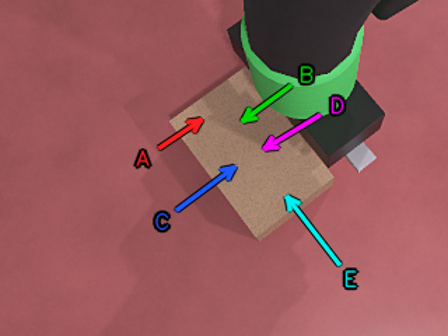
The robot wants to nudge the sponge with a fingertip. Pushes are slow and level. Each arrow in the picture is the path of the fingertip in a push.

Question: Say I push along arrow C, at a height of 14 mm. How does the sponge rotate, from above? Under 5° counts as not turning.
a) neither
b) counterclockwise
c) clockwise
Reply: a
